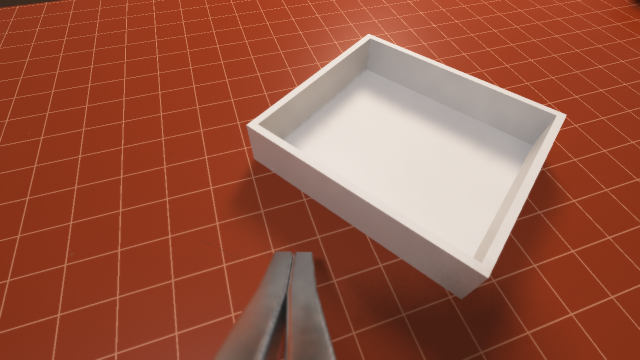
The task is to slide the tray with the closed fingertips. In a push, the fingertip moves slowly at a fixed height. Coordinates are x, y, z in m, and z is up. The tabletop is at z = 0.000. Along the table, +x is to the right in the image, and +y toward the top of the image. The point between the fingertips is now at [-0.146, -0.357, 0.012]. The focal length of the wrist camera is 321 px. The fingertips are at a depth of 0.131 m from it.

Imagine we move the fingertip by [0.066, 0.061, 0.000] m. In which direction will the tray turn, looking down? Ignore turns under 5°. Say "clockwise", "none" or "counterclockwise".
counterclockwise

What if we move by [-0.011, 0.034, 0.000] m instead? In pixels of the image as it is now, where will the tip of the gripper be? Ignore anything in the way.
[272, 196]
